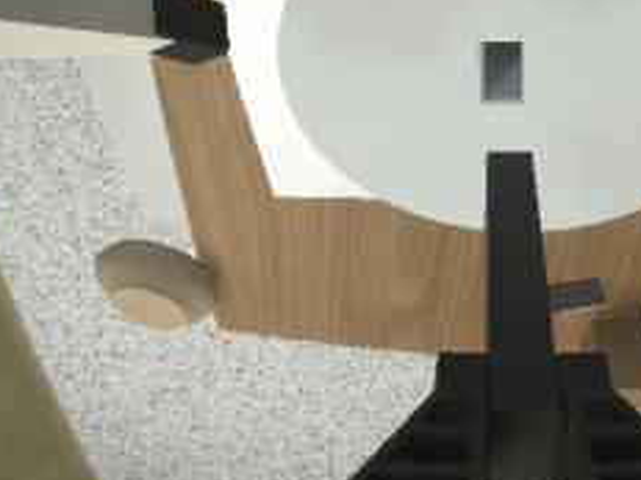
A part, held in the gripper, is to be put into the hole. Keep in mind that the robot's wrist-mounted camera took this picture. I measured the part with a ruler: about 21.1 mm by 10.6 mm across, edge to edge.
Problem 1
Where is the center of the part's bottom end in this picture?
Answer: (507, 190)
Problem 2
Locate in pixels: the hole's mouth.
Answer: (503, 73)
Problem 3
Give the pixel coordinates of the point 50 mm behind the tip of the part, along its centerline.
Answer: (515, 329)
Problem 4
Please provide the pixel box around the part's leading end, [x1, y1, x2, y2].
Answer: [484, 151, 532, 226]
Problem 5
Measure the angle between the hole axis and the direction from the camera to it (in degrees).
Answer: 43 degrees
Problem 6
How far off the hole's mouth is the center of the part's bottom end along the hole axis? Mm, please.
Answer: 40 mm
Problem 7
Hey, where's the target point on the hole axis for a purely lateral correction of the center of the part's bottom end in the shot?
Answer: (502, 190)
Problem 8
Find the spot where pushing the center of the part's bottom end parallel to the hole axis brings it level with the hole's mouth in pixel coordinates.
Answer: (507, 73)
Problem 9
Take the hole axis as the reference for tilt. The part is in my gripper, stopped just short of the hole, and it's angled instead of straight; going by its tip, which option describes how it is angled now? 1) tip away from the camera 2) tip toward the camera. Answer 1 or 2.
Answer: 1
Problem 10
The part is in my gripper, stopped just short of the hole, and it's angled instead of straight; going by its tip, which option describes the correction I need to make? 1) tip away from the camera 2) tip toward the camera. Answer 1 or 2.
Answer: 2
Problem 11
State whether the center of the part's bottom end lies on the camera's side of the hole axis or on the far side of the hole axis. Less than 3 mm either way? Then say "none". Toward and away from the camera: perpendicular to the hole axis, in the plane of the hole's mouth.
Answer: none
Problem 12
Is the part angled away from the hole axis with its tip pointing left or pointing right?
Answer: left
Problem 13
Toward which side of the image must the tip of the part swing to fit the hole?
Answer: Right
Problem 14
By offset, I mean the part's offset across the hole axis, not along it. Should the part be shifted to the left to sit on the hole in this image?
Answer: Yes
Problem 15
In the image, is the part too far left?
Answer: No
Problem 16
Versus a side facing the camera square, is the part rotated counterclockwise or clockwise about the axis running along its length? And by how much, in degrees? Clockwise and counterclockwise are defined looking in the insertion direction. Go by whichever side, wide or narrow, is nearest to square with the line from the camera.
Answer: clockwise, 5 degrees
